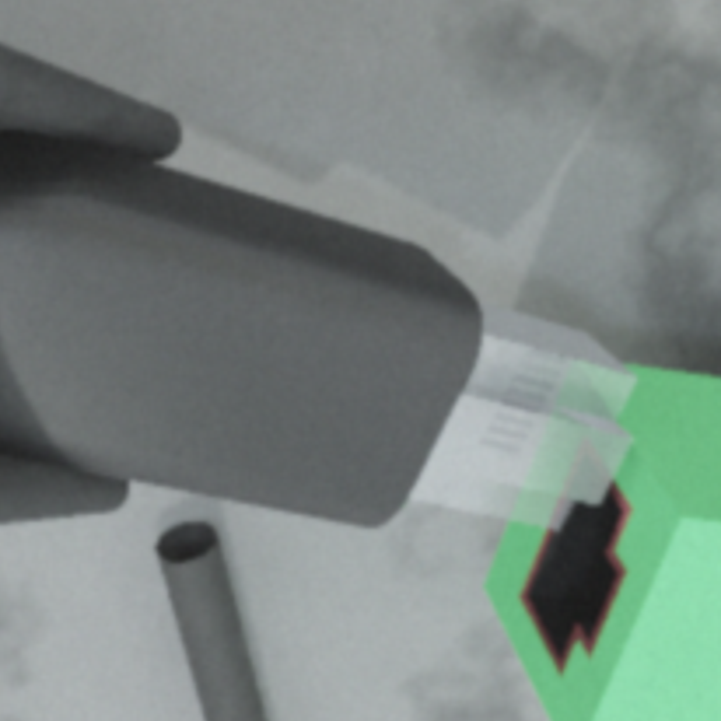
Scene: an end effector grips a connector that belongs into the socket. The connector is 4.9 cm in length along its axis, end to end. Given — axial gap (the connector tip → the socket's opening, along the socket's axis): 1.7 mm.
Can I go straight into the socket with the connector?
No. Tilt the connector's rear end 5 degrees down in the image and 14 degrees away from the camera, pivoting on its tip. Twist it 6 degrees clockwise, as seen from its rear end. Move the connector 0.0082 m down in the image and 0.0014 m away from the camera. Then guide it straight in.
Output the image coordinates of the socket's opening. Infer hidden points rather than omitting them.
(573, 555)
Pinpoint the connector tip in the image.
(574, 431)
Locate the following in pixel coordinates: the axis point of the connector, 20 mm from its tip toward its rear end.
(333, 369)
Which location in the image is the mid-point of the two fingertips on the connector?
(82, 303)
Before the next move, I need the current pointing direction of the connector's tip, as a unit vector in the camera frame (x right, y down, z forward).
[0.78, 0.24, 0.57]
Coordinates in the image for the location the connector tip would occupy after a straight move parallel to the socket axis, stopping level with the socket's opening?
(596, 433)
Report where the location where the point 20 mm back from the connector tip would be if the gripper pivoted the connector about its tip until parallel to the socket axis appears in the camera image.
(293, 394)
